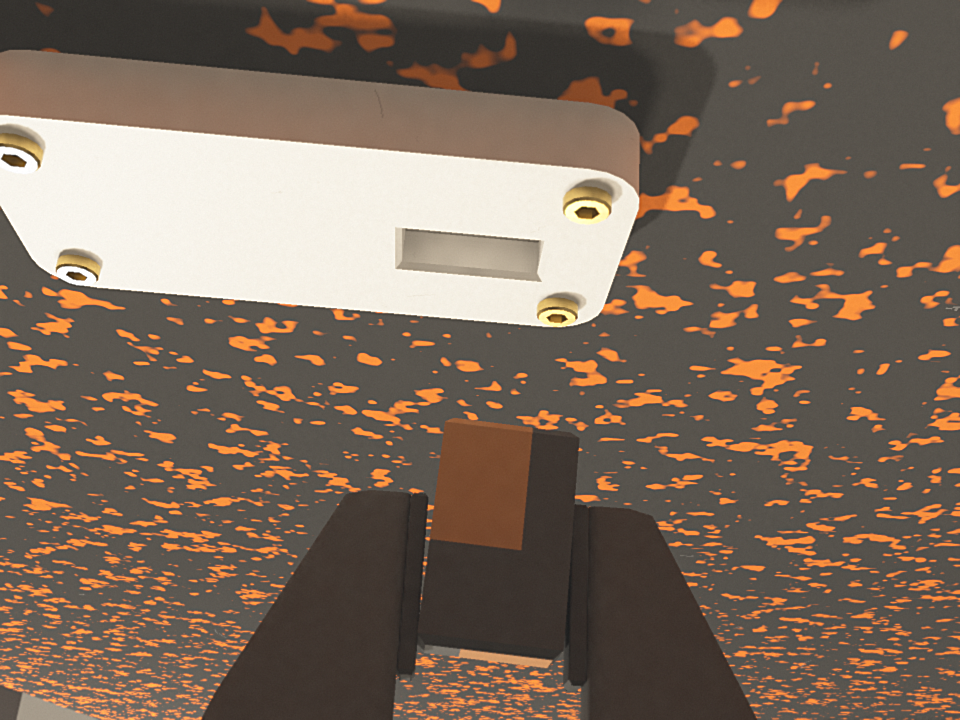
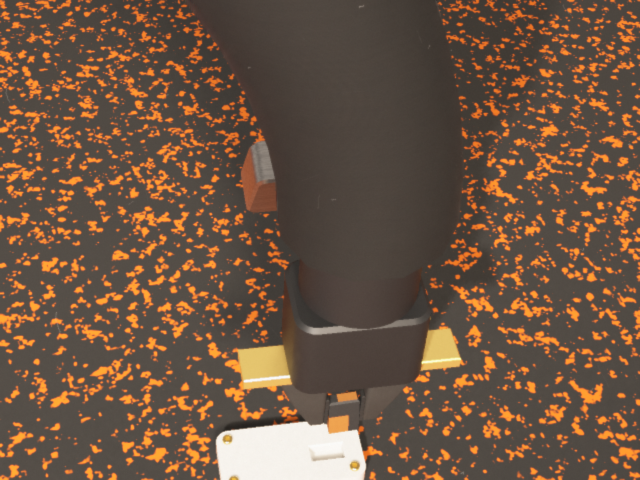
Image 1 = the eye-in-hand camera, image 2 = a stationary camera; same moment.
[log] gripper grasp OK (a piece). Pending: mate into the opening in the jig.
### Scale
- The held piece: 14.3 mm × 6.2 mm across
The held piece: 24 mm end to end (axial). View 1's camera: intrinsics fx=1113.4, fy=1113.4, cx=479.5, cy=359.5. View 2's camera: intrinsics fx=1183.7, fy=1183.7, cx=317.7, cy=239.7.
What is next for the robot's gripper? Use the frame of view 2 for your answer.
Tilt the piece's back end 2 deg right, pivoting on its tip. Move the piece 6.0 mm left. Then push it straight in.
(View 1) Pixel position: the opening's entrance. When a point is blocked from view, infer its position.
[471, 255]
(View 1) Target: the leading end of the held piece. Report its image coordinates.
[510, 432]
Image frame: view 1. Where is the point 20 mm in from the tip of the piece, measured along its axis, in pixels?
[491, 617]
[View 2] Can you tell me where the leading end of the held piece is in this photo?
[342, 427]
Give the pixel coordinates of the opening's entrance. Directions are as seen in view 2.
[327, 451]
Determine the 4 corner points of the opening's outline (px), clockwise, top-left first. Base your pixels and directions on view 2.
[309, 446], [342, 442], [345, 456], [312, 460]
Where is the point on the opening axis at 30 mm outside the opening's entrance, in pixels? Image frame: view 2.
[330, 414]
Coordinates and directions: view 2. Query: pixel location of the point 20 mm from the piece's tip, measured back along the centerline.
[343, 402]
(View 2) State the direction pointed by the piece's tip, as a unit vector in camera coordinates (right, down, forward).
[-0.01, 0.70, 0.71]
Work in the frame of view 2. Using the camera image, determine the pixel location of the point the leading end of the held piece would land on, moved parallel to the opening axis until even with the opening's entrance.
[339, 452]
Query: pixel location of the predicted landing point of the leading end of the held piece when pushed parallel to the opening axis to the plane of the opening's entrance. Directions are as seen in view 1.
[519, 266]
